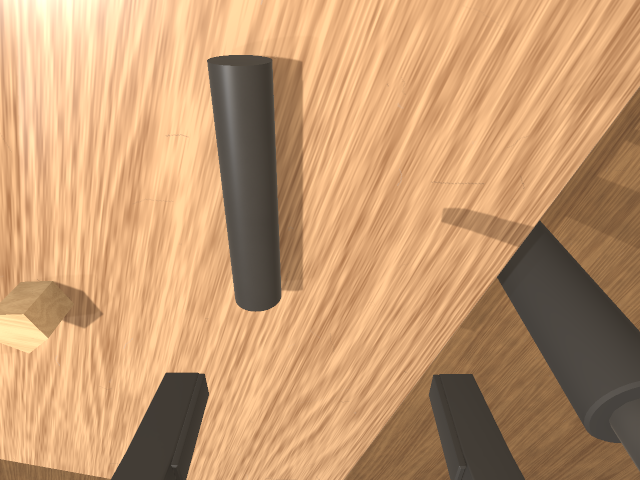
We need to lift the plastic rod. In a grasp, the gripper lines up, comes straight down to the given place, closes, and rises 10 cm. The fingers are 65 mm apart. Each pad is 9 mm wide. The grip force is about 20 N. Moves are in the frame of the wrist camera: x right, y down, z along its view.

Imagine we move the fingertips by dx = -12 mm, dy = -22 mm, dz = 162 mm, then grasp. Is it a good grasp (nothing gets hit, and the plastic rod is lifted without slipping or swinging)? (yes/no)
no

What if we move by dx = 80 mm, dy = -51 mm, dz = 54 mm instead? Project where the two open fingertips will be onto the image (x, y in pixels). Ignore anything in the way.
(433, 217) and (587, 218)

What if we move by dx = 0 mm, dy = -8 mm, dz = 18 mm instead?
(222, 339) and (415, 340)

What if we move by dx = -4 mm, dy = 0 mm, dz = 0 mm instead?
(193, 383) and (416, 384)

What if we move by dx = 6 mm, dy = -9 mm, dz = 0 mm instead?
(228, 351) and (452, 352)

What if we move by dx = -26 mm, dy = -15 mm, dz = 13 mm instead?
(137, 322) and (339, 323)

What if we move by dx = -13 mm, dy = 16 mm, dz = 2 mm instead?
(163, 435) and (383, 436)
